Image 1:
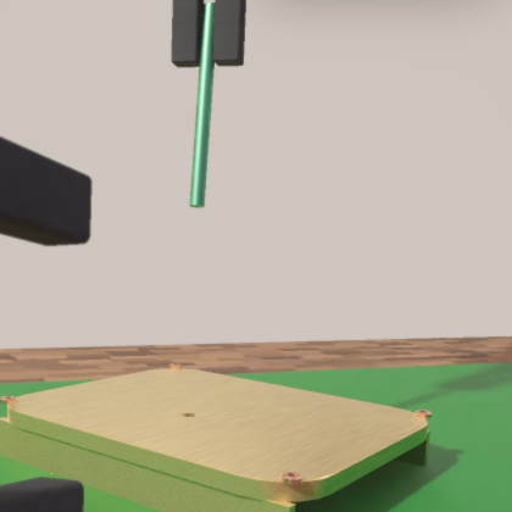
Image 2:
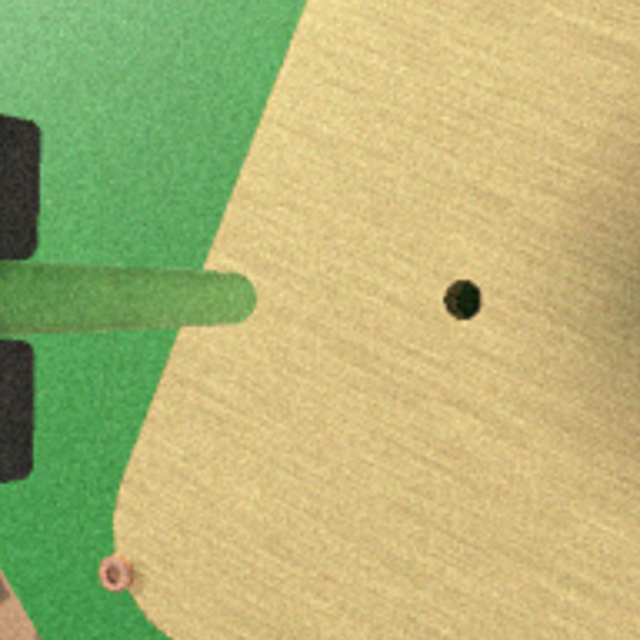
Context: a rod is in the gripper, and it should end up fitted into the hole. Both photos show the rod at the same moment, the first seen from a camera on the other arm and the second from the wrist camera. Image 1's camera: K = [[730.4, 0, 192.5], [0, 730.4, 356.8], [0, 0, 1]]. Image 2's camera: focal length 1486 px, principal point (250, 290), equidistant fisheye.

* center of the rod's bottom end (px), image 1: (196, 206)
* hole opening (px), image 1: (188, 415)
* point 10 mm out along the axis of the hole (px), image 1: (189, 387)
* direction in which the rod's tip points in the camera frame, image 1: [-0.07, 1.00, 0.07]
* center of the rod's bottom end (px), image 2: (232, 298)
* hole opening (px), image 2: (463, 299)
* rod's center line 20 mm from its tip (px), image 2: (148, 298)
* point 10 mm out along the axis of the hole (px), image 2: (440, 299)
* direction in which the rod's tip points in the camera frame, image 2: [0.33, 0.01, 0.94]
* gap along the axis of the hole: 71.6 mm
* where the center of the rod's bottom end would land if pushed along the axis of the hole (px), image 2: (462, 299)
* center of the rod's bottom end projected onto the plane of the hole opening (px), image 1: (188, 415)

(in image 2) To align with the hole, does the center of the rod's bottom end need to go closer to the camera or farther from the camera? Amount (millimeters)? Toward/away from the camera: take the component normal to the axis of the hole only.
0.0 mm

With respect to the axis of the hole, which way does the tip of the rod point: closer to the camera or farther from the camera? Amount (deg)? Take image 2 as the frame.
7° farther

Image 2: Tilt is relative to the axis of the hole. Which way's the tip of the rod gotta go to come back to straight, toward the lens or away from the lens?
Toward

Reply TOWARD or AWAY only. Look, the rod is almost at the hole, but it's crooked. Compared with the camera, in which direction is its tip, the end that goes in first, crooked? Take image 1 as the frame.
TOWARD

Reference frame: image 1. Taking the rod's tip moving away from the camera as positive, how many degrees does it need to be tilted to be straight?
6°
